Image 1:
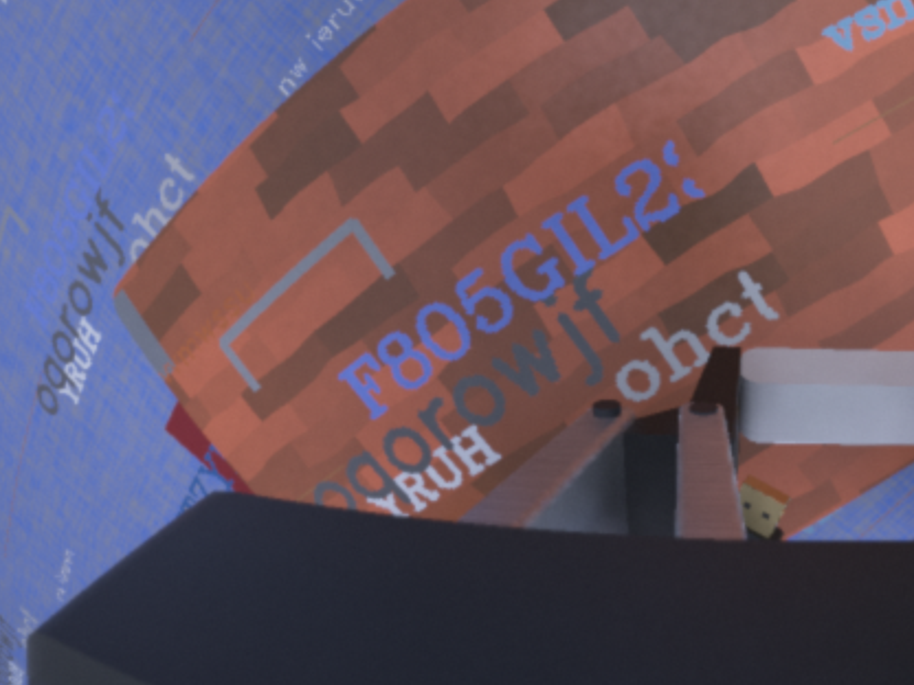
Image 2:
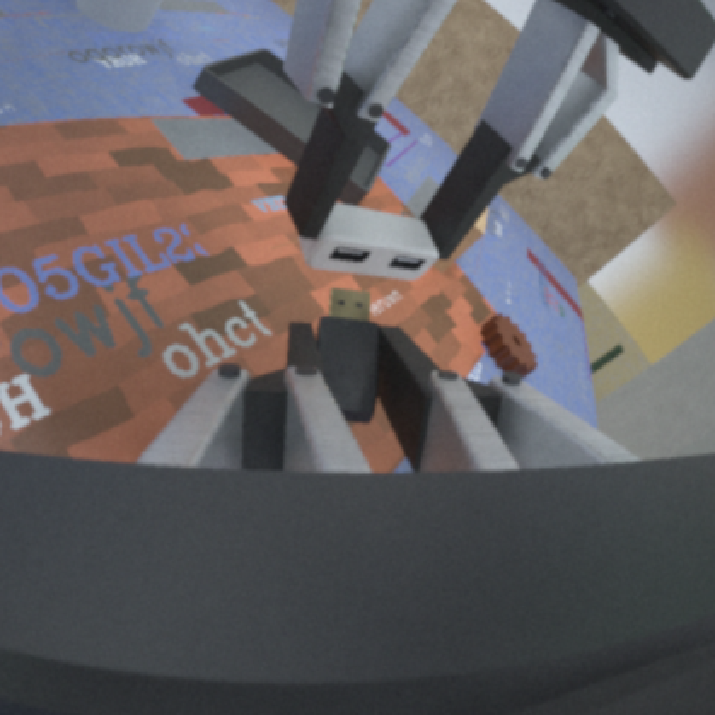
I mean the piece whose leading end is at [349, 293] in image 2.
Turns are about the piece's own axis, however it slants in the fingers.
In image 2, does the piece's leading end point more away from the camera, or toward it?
Away
